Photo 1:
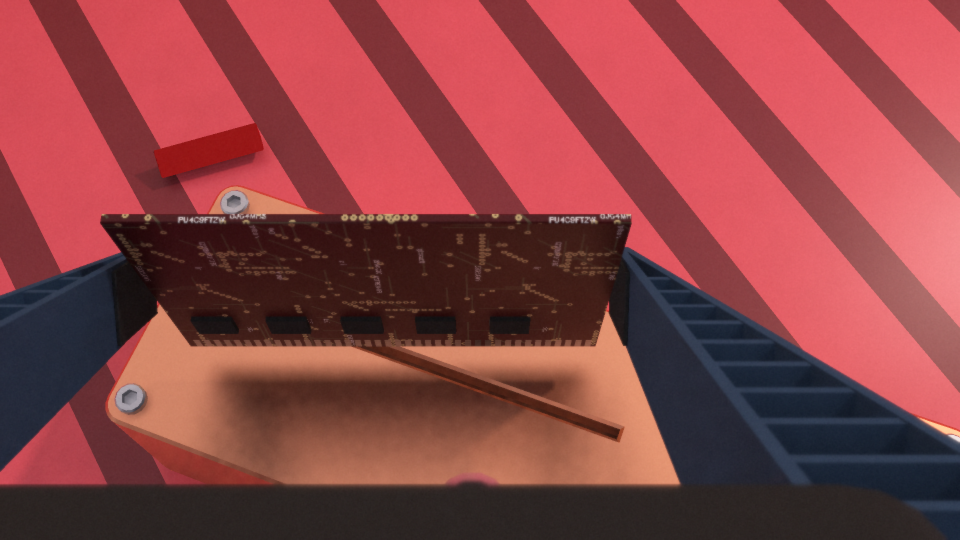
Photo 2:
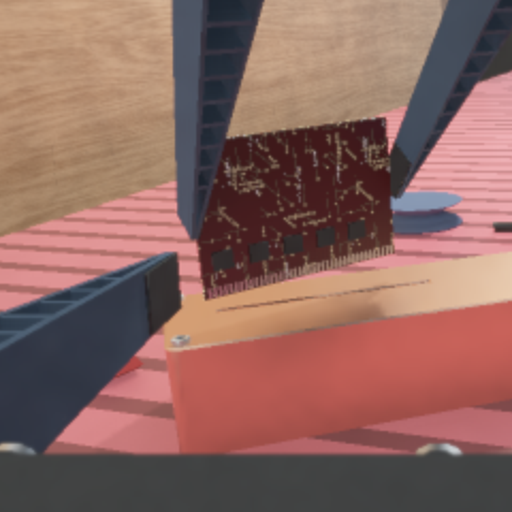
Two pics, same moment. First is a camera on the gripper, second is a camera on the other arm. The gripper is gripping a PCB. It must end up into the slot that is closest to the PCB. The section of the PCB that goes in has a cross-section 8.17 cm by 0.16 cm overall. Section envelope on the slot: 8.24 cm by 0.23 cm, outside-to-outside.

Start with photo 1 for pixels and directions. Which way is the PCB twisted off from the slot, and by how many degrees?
Counterclockwise, 20°
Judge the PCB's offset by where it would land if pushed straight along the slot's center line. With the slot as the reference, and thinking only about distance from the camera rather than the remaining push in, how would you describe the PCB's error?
Further from the camera than the target
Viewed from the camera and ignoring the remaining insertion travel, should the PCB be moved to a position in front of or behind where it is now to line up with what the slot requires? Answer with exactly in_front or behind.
in_front
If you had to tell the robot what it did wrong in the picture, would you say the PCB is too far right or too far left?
I'd say it's too far left.
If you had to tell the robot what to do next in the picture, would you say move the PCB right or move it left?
I'd say move it right.
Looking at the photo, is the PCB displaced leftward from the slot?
Yes
